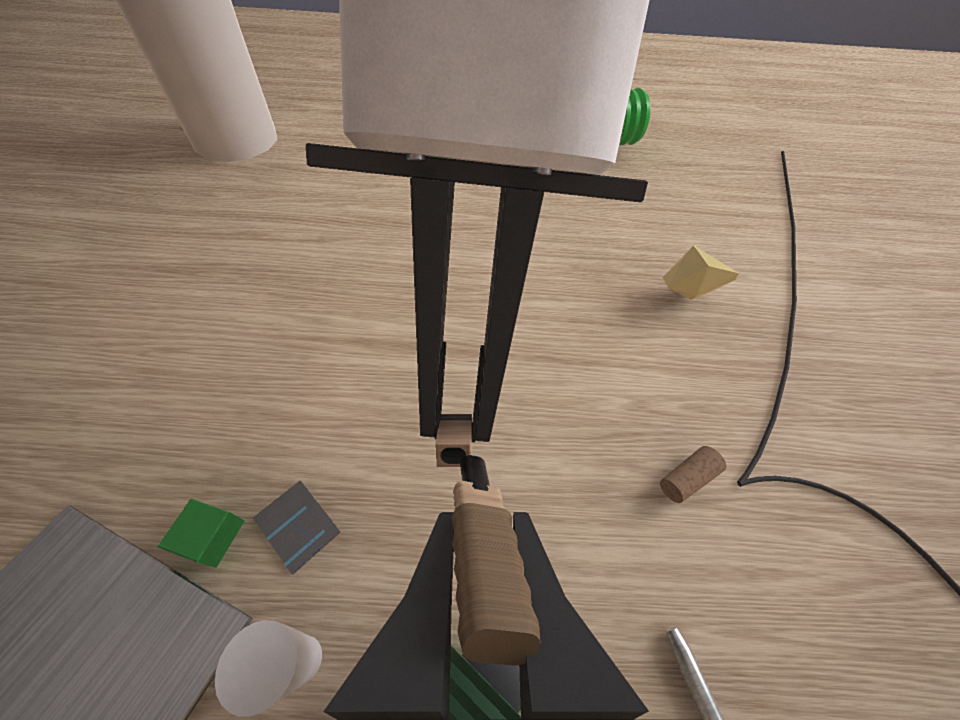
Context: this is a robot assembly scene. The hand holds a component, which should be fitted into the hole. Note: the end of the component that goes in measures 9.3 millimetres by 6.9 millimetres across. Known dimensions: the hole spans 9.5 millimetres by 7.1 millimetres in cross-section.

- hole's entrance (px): [453, 455]
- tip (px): [472, 463]
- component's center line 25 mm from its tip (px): [480, 511]
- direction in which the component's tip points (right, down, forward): [-0.11, -0.36, 0.93]

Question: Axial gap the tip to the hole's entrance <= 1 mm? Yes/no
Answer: yes
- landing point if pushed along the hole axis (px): [472, 462]
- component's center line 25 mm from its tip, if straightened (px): [471, 510]
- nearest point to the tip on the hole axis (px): [453, 456]

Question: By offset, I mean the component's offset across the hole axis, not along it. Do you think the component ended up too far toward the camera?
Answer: No

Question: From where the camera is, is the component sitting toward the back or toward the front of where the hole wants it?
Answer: back

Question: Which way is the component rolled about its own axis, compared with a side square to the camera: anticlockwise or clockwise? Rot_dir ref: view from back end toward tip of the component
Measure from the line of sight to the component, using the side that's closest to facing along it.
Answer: clockwise

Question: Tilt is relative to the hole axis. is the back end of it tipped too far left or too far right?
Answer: right

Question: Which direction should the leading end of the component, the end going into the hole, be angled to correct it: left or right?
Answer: right

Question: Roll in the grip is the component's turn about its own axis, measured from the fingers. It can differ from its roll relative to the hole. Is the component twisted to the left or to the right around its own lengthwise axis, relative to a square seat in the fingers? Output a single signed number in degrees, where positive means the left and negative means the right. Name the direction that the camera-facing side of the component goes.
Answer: -16.9

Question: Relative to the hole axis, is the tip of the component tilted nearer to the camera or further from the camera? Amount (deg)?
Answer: 0.4° nearer

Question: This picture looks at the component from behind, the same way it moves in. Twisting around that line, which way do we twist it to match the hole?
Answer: Counterclockwise.
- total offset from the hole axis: 7.5 mm
